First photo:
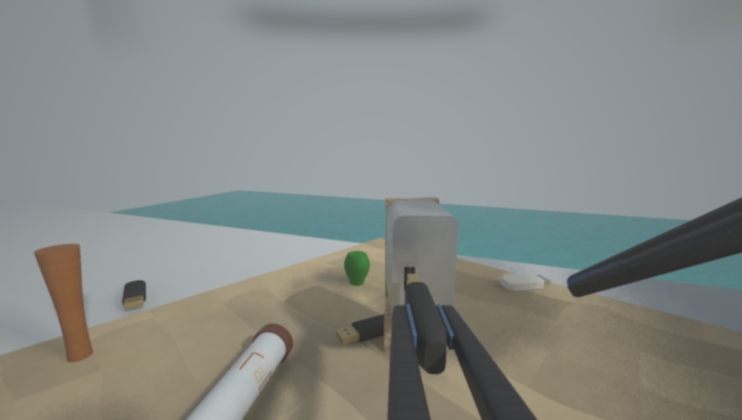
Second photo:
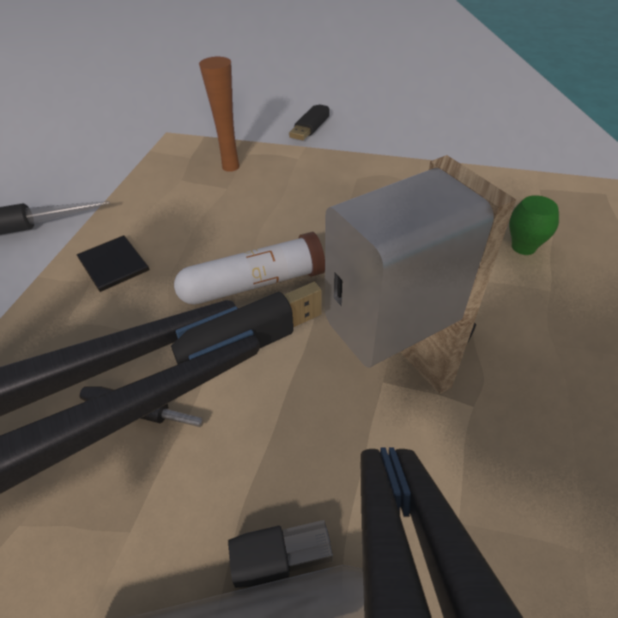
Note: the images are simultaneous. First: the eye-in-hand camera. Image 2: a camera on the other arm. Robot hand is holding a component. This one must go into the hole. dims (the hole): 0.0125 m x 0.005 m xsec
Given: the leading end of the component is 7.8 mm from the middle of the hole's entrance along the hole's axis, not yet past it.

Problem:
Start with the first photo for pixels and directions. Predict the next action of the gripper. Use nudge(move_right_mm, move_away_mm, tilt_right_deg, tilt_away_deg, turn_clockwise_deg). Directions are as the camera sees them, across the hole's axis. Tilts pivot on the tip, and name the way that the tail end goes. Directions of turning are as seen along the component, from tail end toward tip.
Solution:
nudge(-0.1, 0.0, 0, 0, 0)
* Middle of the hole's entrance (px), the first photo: (409, 279)
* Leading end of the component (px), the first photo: (411, 286)
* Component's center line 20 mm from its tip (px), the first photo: (419, 309)
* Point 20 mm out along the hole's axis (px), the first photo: (416, 299)
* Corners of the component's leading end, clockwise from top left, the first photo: (407, 273), (417, 273), (416, 299), (406, 299)
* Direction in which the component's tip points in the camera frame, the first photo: [-0.02, -0.21, 0.98]
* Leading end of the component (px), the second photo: (318, 298)
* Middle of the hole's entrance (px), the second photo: (338, 289)
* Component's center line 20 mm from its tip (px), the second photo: (264, 322)
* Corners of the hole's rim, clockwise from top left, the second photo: (334, 271), (342, 280), (341, 307), (333, 298)
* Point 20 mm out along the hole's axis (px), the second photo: (285, 312)
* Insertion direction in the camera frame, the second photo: [0.86, -0.39, 0.34]
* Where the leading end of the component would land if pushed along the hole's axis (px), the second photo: (338, 289)
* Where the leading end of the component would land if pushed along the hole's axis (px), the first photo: (409, 279)
